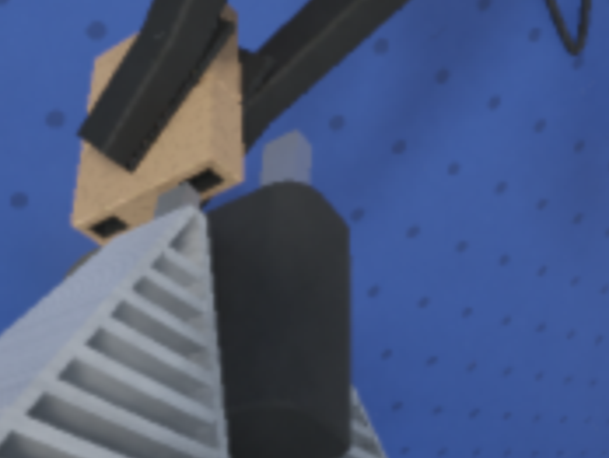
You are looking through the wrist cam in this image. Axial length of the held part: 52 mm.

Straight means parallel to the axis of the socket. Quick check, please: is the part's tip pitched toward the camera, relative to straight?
No

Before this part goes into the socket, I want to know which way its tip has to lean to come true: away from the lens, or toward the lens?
Toward the lens

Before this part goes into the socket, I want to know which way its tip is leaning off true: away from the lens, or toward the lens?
Away from the lens

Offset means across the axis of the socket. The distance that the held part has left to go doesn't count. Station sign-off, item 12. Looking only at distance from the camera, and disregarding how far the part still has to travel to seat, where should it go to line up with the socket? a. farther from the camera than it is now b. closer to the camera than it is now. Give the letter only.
a

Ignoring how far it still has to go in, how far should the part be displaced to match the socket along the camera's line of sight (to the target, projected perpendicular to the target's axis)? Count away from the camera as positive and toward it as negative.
+12.9 mm

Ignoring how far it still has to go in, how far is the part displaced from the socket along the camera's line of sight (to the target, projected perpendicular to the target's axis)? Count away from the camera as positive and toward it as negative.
-12.9 mm

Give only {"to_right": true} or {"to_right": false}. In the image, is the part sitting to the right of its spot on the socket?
{"to_right": true}

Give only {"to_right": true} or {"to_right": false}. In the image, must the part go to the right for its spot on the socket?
{"to_right": false}

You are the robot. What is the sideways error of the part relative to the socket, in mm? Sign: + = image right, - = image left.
+13.3 mm

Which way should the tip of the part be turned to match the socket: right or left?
Left
